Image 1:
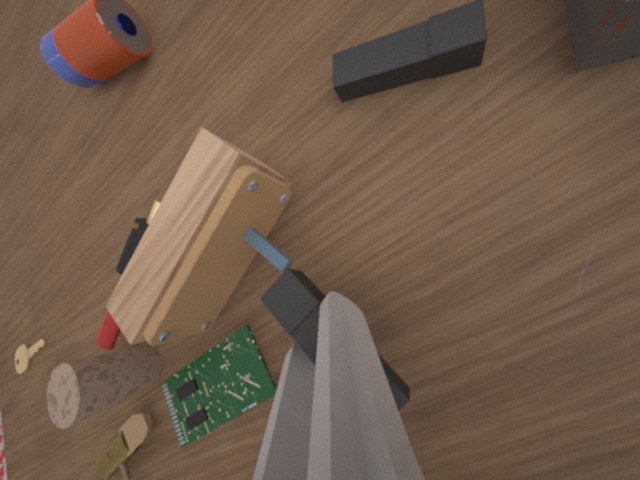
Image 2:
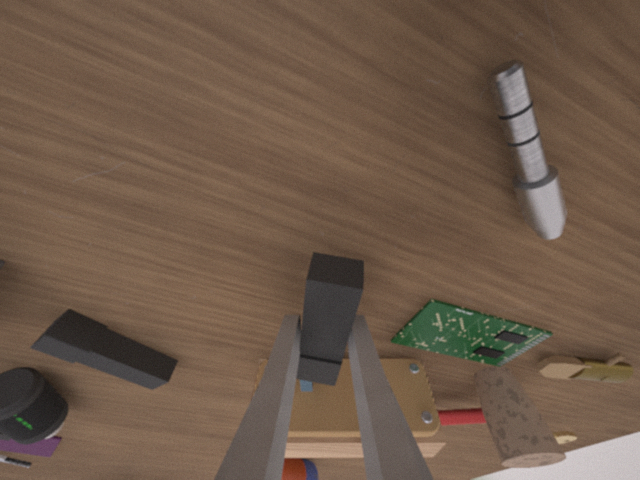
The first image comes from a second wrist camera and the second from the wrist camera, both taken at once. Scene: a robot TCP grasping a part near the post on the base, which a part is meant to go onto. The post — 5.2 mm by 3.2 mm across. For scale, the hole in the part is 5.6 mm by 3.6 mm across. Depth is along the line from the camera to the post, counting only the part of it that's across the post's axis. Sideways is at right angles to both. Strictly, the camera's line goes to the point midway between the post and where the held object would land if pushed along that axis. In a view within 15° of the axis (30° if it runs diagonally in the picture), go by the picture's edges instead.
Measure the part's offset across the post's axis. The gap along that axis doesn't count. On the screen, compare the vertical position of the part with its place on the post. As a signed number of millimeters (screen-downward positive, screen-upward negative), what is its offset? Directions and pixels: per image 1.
+6.1 mm
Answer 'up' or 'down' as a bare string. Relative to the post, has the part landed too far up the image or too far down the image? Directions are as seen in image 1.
down
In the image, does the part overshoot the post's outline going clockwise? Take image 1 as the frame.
Yes.
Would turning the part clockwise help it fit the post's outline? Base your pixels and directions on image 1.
No.
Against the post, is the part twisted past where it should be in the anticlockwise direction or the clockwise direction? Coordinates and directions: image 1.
clockwise
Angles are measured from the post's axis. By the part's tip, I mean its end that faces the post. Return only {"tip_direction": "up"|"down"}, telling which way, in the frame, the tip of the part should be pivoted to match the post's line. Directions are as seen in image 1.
{"tip_direction": "down"}
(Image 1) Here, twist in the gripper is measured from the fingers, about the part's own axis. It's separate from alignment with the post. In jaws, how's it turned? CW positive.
+7.6°
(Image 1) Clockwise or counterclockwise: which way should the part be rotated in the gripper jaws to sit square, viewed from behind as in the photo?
Counterclockwise
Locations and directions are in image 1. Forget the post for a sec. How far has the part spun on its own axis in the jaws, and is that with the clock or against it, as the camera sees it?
7.6 degrees with the clock
